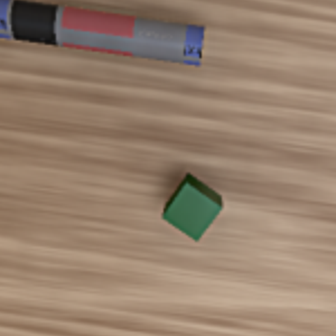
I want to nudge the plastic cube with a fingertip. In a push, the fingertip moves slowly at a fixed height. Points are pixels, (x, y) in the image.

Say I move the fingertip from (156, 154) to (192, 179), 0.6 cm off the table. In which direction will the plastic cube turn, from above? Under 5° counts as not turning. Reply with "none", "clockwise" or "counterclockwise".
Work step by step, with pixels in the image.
In the image, it goes mostly right.
The center of mass is at (192, 206).
The push's line passes above the center of mass.
Pushing right, above the center of mass, turns it clockwise.
Answer: clockwise
